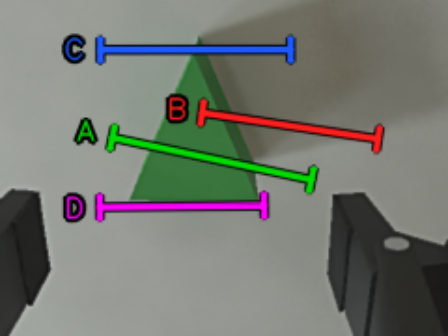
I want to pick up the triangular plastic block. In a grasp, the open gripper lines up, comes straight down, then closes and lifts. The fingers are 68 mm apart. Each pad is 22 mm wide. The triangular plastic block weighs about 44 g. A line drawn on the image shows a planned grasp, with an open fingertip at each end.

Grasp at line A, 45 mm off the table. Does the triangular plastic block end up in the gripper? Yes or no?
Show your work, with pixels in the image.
Open fingertips: [112, 137] and [311, 179]
Way in: clear.
Between the pads: nothing. They close 6 mm short of it.
Answer: No
